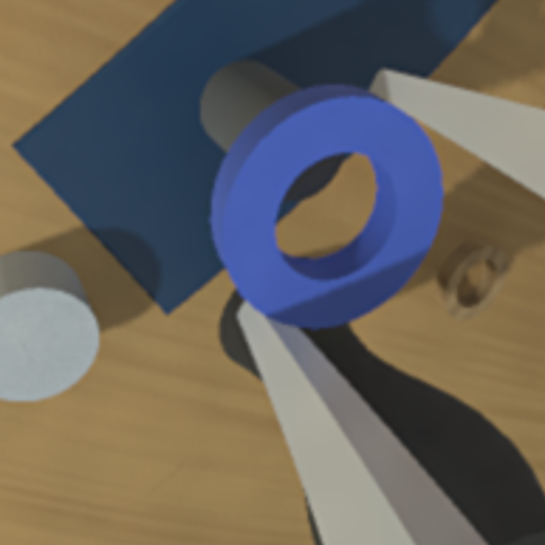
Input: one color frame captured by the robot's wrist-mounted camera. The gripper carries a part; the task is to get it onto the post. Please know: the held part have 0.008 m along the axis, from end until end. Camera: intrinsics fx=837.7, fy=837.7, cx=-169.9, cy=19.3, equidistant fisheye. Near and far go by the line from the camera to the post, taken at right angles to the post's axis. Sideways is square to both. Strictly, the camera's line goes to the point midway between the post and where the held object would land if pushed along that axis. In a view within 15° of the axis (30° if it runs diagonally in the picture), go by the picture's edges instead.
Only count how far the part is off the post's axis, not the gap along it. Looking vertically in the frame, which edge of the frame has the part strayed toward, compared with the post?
The bottom edge

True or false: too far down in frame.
True

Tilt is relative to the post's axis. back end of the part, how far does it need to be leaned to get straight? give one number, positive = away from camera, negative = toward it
+9°
